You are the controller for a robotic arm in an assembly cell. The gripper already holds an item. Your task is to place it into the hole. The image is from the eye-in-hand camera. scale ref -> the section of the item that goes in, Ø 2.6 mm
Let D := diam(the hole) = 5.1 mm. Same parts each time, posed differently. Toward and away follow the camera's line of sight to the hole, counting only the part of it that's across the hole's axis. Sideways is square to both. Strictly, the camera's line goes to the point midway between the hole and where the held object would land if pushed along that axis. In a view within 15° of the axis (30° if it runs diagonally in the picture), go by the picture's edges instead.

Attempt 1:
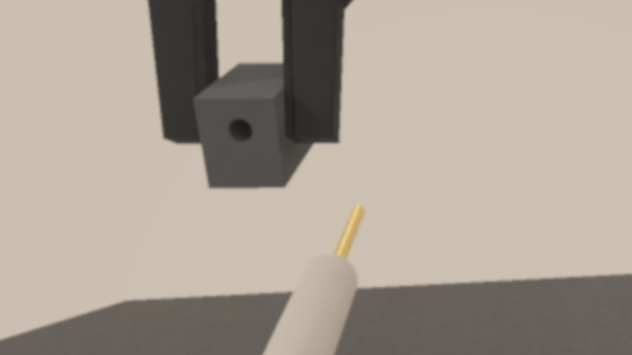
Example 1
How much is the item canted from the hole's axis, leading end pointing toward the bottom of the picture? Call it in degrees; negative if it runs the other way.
0.0
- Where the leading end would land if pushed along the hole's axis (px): (367, 188)

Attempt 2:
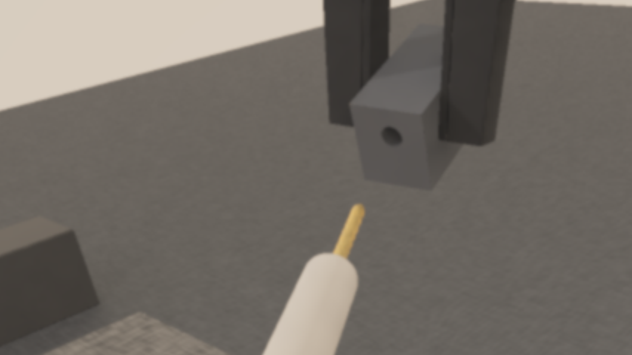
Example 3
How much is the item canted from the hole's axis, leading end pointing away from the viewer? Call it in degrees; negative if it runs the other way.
26.0
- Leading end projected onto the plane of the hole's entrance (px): (394, 159)

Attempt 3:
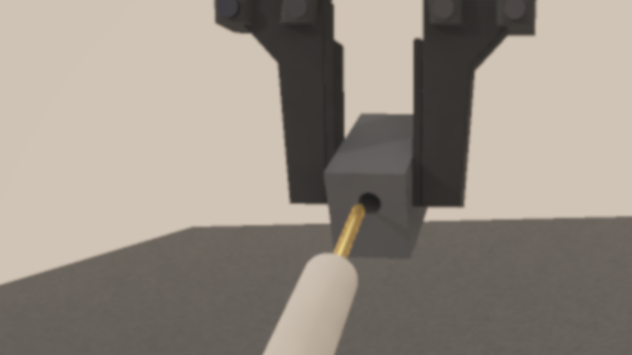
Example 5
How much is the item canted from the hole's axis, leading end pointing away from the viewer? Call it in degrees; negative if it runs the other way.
5.8
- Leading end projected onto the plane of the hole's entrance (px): (361, 204)

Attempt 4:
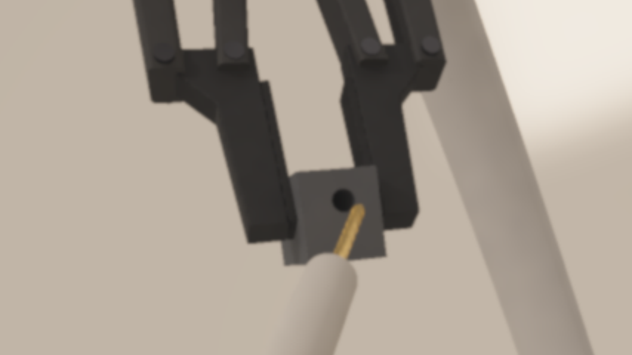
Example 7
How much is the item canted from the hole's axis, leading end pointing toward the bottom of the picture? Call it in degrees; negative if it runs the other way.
-23.2
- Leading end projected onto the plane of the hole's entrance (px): (359, 205)

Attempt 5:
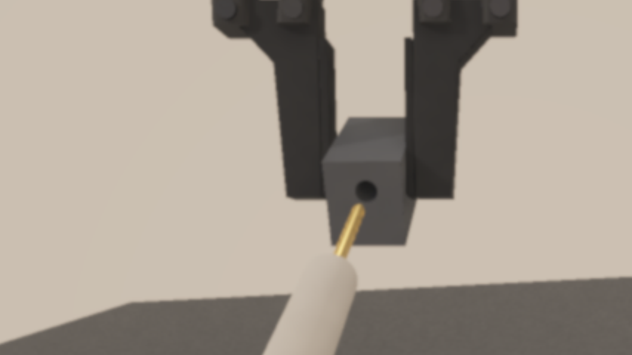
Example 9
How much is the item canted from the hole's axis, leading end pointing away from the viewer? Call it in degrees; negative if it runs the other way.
0.0
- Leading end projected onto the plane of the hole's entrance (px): (366, 191)

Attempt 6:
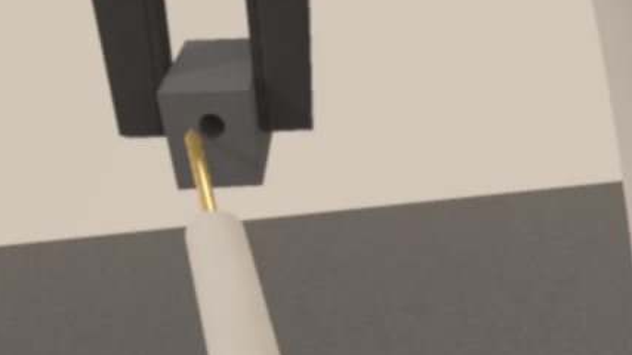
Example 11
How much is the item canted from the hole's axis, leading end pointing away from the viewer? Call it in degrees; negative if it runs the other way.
-0.7
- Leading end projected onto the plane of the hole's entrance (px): (190, 128)

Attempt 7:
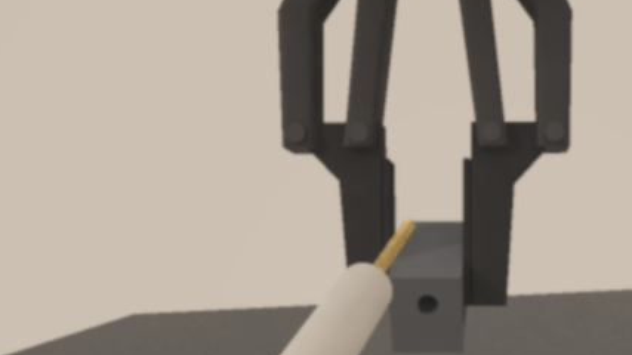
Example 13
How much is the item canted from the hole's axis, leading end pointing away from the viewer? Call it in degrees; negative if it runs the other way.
0.0
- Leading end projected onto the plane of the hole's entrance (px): (415, 208)

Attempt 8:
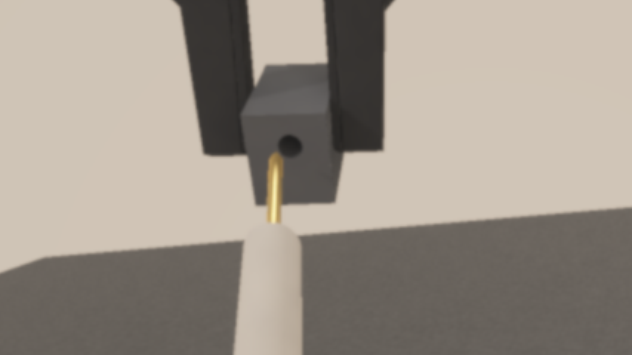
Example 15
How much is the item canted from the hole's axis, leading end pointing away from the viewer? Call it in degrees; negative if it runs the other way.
-1.6
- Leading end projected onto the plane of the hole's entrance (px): (278, 147)
